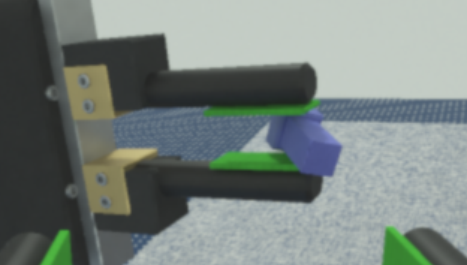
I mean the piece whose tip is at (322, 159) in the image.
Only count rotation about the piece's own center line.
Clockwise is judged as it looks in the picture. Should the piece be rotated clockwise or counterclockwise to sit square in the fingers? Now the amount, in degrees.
Counterclockwise, 18.3°

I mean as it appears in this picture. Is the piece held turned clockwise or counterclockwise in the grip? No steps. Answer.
Clockwise

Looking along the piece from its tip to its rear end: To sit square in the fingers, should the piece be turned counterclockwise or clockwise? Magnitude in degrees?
Counterclockwise, 18.3°
